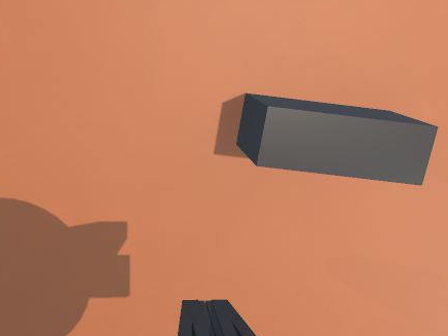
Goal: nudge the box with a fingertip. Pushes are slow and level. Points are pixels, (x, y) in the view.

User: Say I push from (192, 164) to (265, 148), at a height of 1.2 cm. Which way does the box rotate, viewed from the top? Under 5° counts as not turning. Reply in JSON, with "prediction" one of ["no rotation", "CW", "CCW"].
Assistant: {"prediction": "no rotation"}
